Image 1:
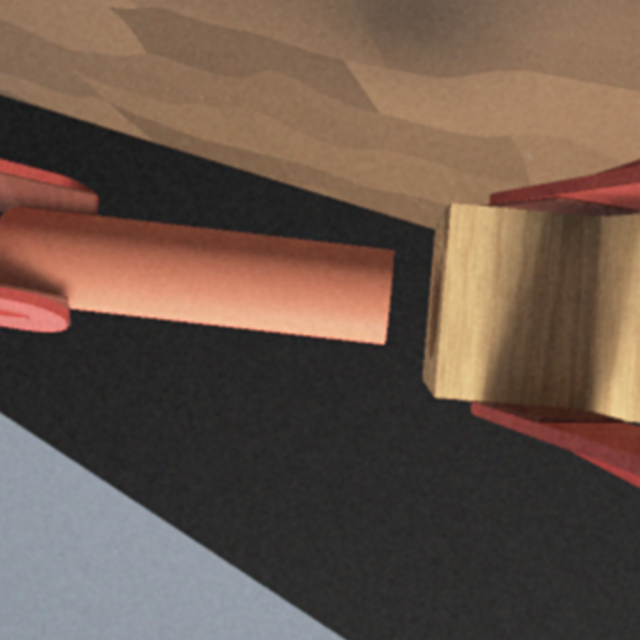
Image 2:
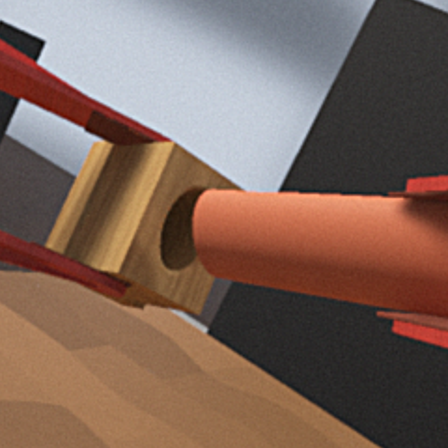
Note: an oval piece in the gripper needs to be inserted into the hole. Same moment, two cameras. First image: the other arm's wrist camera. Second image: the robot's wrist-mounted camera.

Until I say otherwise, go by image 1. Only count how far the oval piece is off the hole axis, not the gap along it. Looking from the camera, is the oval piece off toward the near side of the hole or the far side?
Far side
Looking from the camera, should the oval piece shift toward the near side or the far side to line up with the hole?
Near side
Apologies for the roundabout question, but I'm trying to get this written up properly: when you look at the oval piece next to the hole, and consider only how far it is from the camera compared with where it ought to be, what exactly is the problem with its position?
It's too far from the camera
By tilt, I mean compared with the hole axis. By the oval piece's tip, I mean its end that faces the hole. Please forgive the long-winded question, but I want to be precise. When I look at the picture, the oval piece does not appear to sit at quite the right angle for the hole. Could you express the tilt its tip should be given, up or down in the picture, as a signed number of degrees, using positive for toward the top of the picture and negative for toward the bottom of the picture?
+2°
